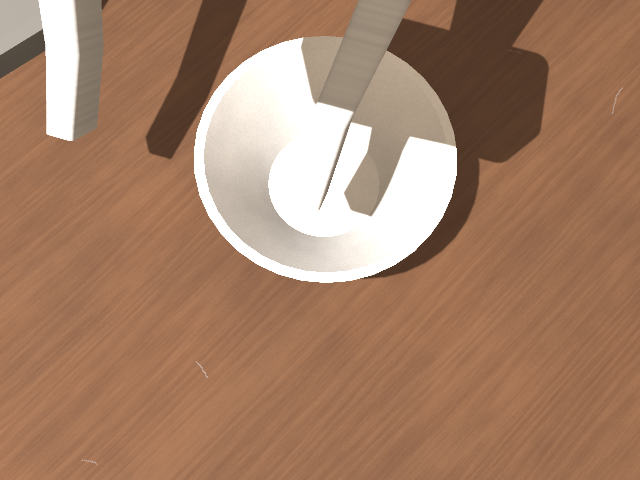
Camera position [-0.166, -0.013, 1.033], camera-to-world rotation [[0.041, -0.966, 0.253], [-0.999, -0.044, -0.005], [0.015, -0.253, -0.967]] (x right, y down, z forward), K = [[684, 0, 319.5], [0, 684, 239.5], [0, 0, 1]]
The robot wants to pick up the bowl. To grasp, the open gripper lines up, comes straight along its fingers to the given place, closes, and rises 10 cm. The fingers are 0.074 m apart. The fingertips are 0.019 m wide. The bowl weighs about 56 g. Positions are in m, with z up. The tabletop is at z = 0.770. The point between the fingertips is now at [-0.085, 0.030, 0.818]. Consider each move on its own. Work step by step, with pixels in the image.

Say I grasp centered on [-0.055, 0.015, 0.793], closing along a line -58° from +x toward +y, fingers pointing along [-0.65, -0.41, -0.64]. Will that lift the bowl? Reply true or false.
Open fingertips: [160, 158] and [331, 70]
Their height above the table: 0.023 m
Way in: a finger hits the bowl at [323, 38].
Answer: false

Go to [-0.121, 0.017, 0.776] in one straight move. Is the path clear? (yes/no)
Path of the gripper's tip: [189, 163] to [235, 294]
Height above the table: 0.048 m to 0.006 m
After 0.025 m, a finger hits the bowl at [333, 271].
Answer: no
